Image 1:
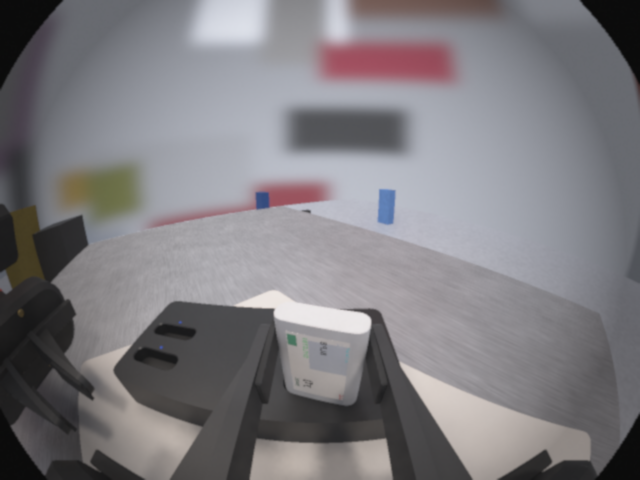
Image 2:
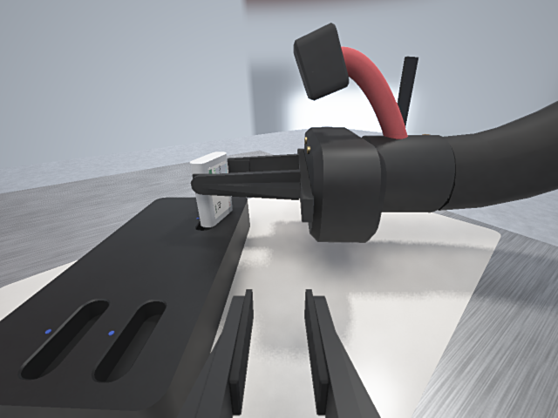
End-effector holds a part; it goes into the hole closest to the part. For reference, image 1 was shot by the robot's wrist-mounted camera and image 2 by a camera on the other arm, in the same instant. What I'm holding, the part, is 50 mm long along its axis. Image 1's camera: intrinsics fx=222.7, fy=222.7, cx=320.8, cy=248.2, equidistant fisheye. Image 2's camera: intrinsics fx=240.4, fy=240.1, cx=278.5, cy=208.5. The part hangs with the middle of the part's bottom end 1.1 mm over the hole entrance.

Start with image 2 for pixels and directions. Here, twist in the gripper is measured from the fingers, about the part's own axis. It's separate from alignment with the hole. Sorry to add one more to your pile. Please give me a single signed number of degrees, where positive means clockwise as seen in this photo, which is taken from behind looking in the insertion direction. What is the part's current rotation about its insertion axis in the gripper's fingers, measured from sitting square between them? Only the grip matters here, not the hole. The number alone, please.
16
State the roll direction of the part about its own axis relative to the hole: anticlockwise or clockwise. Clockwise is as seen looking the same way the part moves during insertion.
Clockwise
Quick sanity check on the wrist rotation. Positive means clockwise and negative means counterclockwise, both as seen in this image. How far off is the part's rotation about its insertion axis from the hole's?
16°
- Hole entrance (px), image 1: [319, 382]
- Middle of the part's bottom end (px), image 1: [321, 390]
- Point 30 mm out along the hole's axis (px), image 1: [319, 343]
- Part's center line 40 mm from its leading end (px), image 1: [321, 335]
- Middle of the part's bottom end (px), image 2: [217, 216]
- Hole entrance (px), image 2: [210, 218]
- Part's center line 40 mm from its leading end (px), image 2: [211, 169]
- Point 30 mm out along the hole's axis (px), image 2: [203, 184]
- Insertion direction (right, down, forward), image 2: [0.03, 0.90, 0.43]
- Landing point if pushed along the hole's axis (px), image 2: [217, 218]
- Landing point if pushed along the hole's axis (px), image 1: [321, 391]
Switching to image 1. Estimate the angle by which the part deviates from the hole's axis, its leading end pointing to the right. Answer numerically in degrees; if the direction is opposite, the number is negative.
0
